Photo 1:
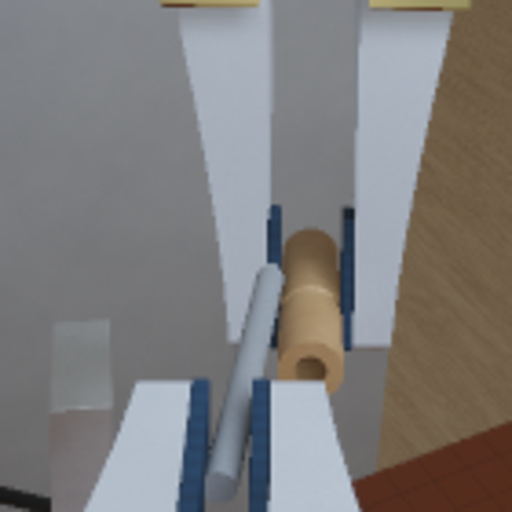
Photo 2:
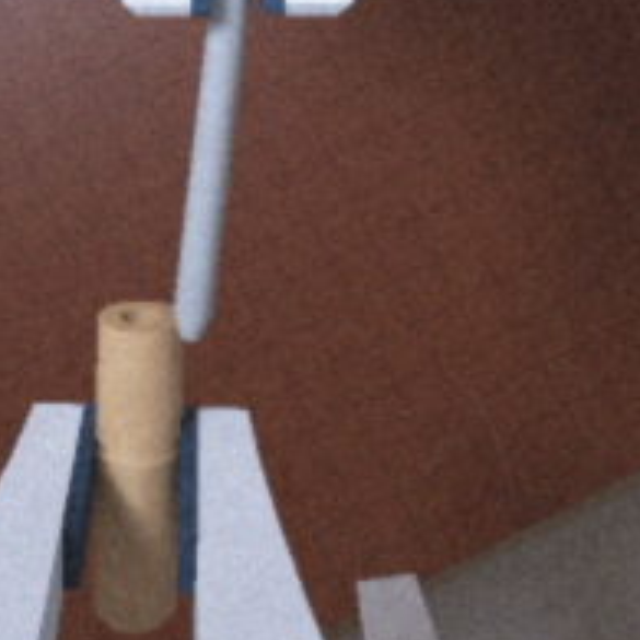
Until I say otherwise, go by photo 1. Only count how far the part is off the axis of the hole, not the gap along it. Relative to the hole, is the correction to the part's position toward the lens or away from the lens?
Away from the lens

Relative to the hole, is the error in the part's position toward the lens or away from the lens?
Toward the lens

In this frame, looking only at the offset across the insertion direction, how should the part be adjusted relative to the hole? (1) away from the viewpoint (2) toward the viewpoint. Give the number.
1

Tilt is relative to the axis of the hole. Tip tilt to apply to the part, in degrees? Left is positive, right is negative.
+5°

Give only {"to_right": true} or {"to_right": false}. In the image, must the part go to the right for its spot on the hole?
{"to_right": true}
